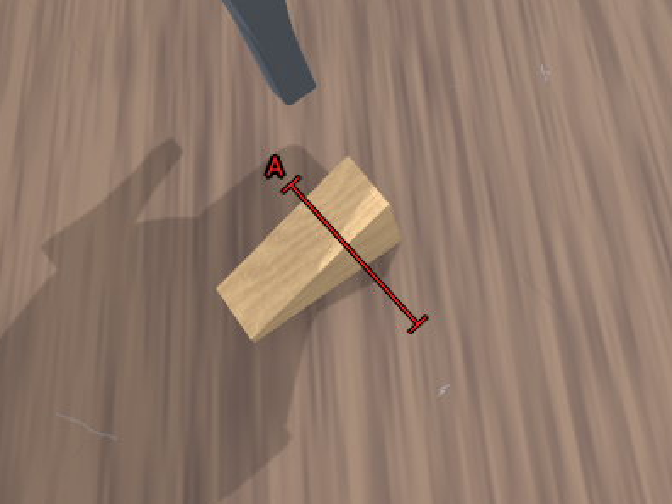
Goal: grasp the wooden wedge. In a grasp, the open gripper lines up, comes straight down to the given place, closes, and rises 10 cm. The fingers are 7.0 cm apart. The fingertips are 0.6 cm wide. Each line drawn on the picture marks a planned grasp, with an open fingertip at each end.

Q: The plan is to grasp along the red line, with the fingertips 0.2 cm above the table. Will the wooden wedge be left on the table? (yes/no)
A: no
